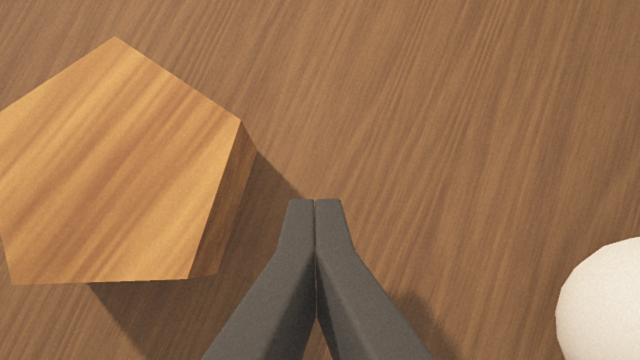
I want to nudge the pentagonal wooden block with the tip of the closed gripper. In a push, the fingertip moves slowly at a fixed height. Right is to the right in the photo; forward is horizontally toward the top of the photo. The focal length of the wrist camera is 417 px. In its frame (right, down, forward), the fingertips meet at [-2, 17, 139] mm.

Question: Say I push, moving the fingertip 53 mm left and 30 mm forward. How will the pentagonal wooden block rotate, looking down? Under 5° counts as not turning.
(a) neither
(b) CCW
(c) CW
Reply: b
